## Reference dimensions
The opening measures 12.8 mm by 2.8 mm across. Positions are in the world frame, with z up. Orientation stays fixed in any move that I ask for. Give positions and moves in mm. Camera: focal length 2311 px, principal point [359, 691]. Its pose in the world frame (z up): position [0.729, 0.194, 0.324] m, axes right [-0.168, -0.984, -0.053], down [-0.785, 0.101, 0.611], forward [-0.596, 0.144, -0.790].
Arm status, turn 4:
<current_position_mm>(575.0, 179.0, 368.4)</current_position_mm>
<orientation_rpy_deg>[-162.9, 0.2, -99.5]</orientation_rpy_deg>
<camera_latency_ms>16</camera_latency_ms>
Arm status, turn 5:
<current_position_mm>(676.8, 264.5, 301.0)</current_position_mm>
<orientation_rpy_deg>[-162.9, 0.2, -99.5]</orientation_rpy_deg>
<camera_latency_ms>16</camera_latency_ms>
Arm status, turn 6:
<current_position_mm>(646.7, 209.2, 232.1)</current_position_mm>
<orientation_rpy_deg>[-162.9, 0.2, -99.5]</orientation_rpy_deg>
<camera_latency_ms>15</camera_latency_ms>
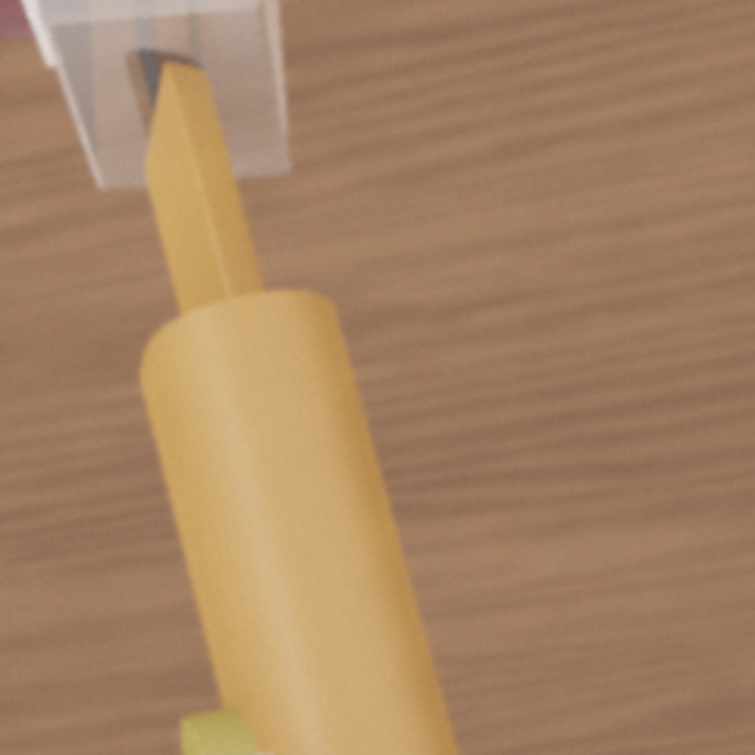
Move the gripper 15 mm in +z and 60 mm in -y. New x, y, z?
(646.7, 149.2, 247.1)

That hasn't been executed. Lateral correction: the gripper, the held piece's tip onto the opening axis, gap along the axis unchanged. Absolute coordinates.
(646.6, 209.2, 232.0)

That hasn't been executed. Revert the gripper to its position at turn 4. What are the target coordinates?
(575.0, 179.0, 368.4)
